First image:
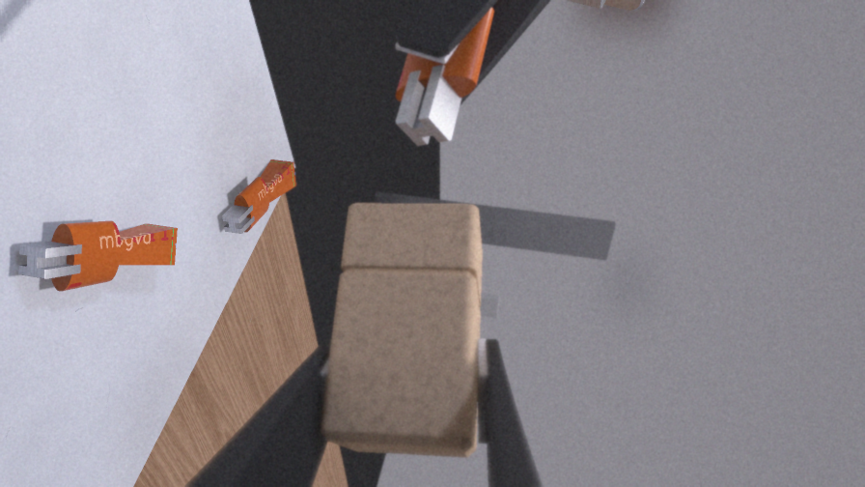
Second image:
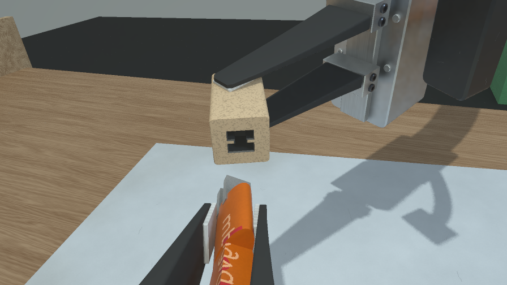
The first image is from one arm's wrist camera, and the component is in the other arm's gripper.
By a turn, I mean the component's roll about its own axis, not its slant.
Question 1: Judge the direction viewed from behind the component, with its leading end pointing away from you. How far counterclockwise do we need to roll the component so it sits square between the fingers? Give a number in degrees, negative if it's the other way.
24

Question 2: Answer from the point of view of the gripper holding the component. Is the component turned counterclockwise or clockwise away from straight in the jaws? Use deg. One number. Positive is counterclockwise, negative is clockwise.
-24

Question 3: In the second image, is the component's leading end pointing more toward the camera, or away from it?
away
